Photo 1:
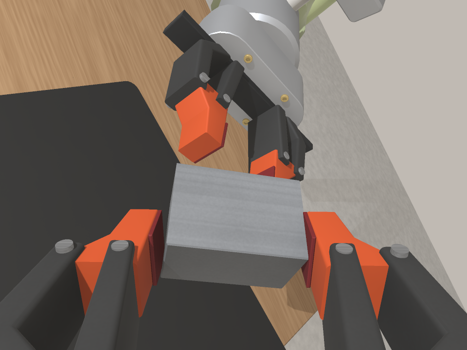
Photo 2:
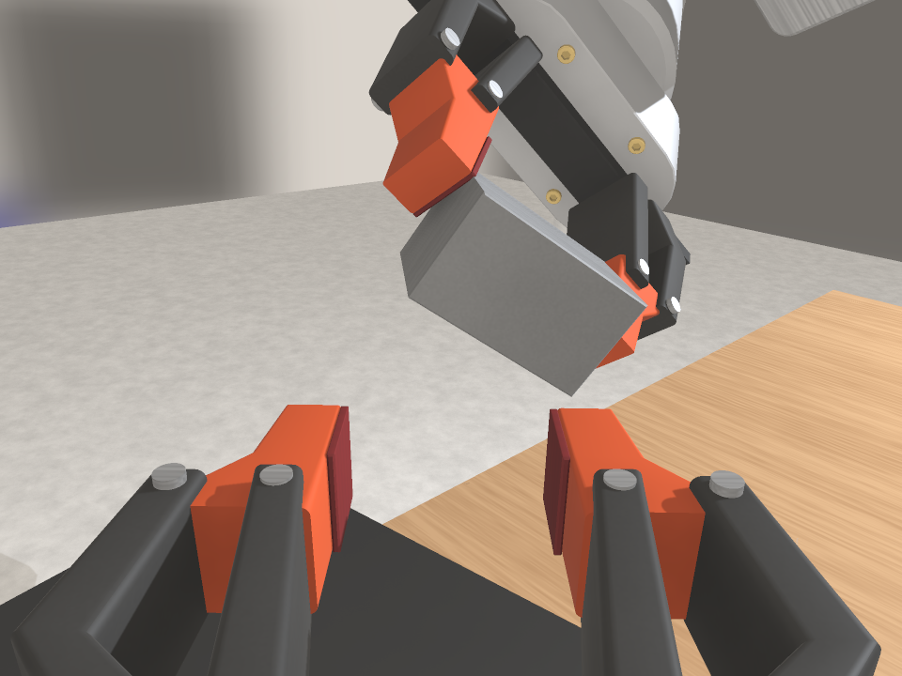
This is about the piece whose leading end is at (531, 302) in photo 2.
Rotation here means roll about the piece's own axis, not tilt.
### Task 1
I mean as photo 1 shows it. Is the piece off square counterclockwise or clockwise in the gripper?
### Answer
Clockwise
